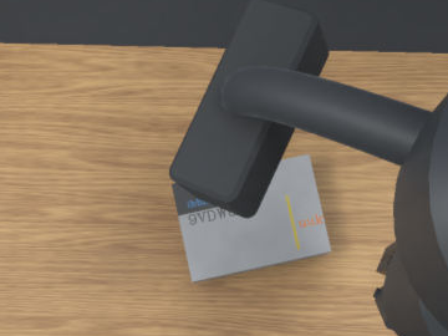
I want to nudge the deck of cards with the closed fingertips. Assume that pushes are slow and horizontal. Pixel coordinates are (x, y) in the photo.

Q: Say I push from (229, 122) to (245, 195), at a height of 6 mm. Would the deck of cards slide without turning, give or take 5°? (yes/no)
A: yes

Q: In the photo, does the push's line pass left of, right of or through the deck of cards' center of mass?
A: Through it
